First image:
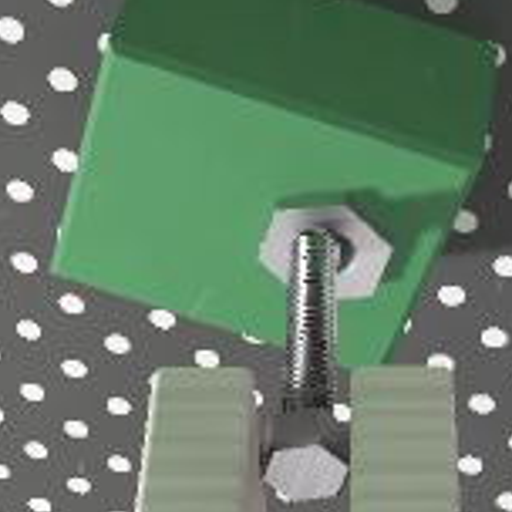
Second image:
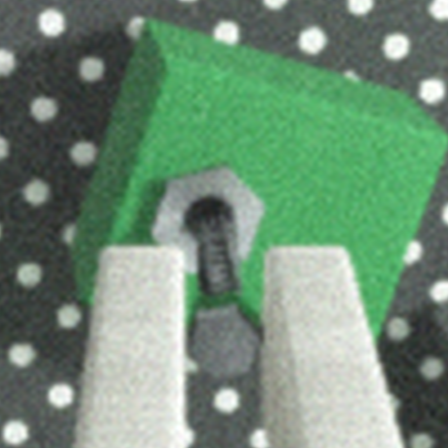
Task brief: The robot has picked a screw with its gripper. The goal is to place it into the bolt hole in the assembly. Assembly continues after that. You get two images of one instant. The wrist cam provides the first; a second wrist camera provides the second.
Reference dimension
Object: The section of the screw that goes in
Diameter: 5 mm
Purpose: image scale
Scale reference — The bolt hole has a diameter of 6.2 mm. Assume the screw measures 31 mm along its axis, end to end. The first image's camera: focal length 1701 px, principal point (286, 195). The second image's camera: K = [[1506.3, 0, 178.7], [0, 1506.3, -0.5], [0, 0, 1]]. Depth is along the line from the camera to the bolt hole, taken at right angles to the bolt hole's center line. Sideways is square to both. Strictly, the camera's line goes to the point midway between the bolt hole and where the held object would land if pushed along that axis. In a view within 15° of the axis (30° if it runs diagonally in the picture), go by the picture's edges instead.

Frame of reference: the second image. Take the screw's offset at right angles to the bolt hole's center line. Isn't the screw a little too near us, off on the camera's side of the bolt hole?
No
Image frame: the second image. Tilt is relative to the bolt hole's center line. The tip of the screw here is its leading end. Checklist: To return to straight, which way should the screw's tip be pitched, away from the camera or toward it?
The tip should be pitched 3° toward the camera.
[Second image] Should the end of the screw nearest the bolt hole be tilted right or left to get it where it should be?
left
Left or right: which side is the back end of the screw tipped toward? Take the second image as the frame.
Left
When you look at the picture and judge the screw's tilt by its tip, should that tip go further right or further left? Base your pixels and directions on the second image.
The tip should go further left.
